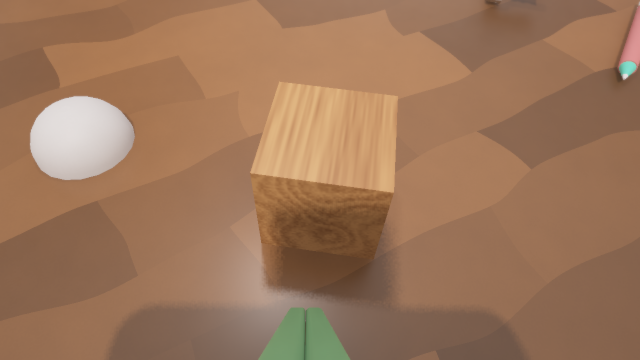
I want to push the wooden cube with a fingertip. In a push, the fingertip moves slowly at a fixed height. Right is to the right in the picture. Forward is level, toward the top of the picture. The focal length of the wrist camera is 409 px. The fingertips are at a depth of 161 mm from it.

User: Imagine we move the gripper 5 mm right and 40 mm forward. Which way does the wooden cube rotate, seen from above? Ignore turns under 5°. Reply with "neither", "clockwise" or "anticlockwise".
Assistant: neither

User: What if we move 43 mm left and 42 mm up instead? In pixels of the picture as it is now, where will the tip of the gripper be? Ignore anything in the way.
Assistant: [166, 268]

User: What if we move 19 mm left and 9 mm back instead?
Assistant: [254, 338]
